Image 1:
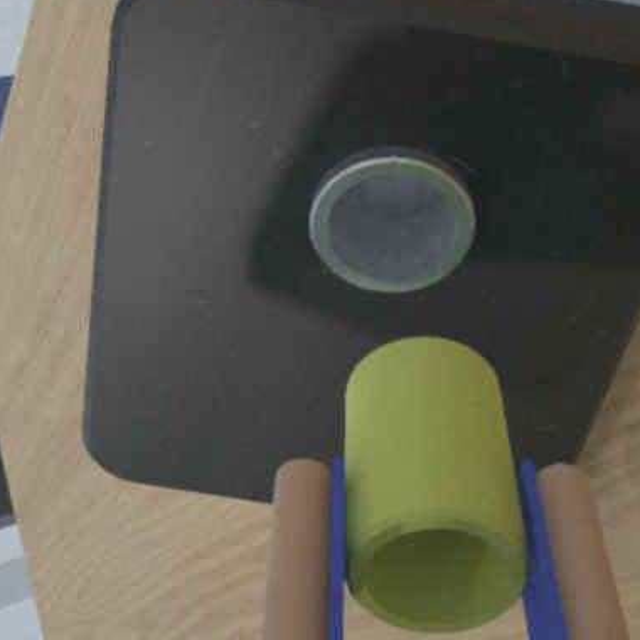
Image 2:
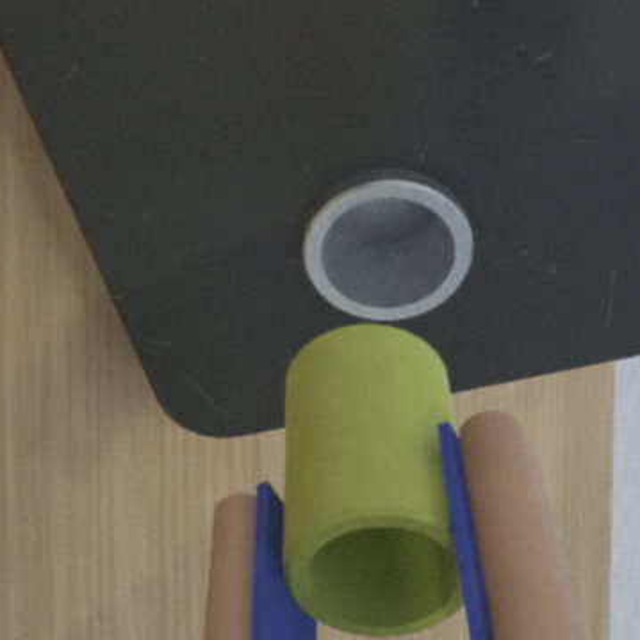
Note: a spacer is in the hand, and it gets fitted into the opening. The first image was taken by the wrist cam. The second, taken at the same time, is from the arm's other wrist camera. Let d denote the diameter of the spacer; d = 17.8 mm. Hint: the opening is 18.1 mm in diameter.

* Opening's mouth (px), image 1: [391, 229]
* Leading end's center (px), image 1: [422, 396]
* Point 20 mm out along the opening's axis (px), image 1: [394, 325]
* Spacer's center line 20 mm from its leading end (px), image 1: [434, 539]
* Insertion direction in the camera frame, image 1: [0.05, -0.51, 0.86]
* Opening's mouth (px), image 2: [387, 254]
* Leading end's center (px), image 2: [366, 386]
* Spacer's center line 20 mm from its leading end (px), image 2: [378, 538]
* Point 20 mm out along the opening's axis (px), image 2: [401, 353]
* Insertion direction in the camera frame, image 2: [0.03, -0.46, 0.89]
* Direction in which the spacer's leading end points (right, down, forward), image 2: [0.03, -0.48, 0.87]
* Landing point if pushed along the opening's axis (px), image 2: [353, 242]
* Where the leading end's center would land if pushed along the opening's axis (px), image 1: [414, 251]
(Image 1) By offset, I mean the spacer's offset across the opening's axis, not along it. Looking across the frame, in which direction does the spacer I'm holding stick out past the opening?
To the right.
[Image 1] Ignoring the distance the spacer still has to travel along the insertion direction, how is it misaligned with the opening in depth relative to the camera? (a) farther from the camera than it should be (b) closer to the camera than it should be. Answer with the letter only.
a
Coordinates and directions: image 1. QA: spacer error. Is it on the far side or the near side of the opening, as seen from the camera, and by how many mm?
Far side, 4.0 mm
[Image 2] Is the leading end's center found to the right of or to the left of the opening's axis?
Left
